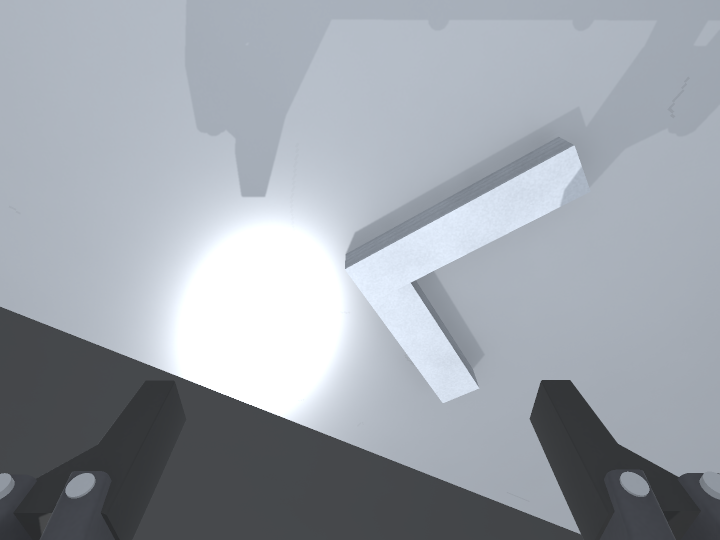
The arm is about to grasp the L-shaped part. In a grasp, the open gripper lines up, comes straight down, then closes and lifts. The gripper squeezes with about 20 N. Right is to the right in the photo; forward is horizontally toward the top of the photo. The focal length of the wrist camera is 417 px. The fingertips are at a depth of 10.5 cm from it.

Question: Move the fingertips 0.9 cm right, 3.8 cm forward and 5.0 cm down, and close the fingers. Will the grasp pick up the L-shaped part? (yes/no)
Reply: no

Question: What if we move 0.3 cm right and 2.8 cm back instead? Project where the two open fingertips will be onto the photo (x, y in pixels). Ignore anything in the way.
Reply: (210, 470) and (523, 469)

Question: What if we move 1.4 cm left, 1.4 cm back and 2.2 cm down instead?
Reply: (171, 379) and (455, 379)

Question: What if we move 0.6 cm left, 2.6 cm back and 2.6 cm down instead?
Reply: (209, 396) and (473, 396)
